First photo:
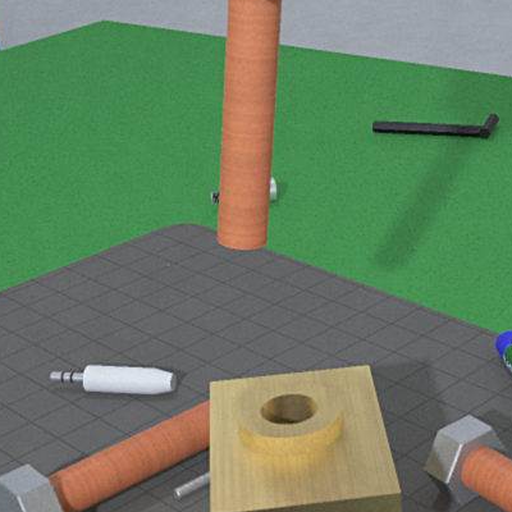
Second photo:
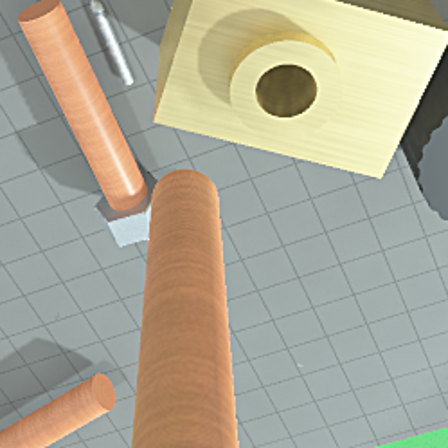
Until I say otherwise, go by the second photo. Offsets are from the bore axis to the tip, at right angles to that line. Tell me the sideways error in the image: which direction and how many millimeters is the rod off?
Left, 25.2 mm
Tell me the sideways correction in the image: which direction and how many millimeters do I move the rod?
Right, 25.2 mm
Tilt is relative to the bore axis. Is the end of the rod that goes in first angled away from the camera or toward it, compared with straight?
away
